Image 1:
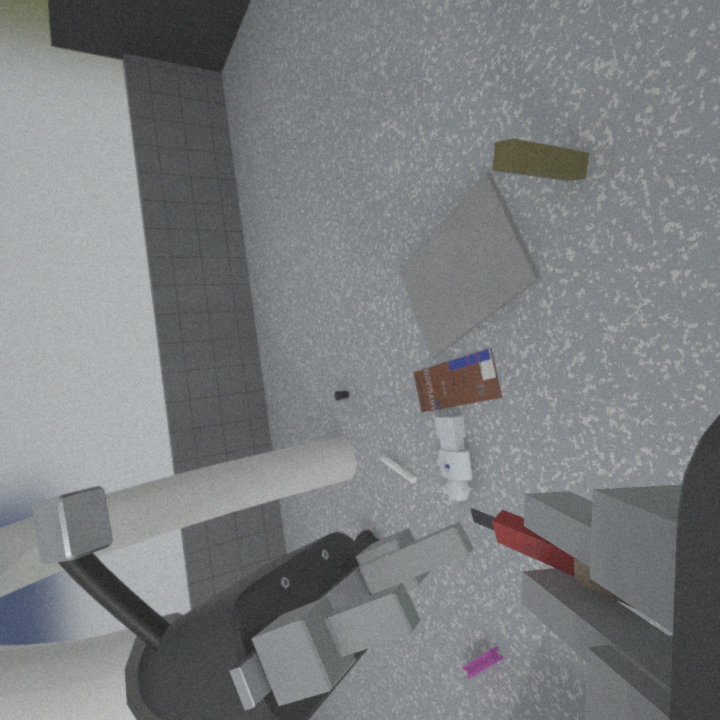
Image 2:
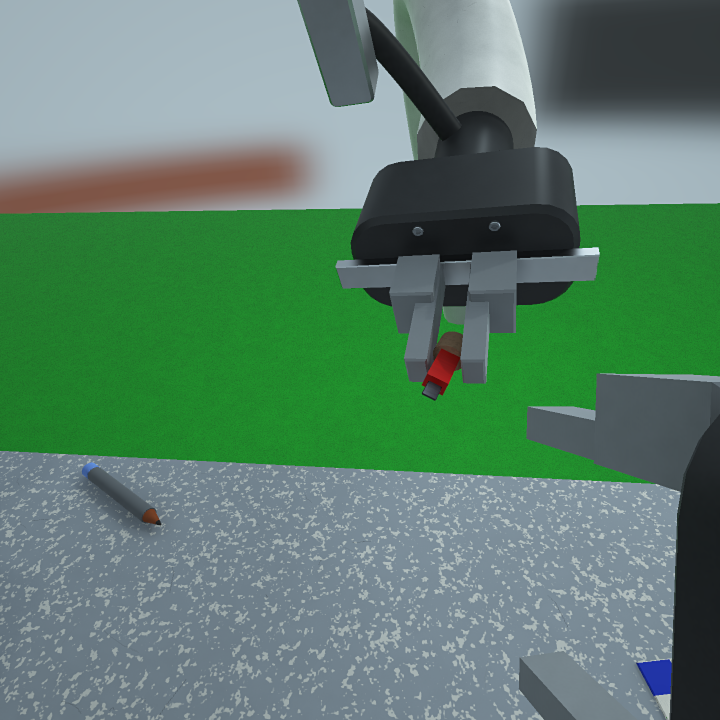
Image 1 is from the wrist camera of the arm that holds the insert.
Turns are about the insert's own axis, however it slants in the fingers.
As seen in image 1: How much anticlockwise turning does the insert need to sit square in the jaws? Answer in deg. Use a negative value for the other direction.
-26

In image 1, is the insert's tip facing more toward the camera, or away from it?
away

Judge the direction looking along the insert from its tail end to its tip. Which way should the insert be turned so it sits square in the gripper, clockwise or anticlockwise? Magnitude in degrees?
26 degrees clockwise
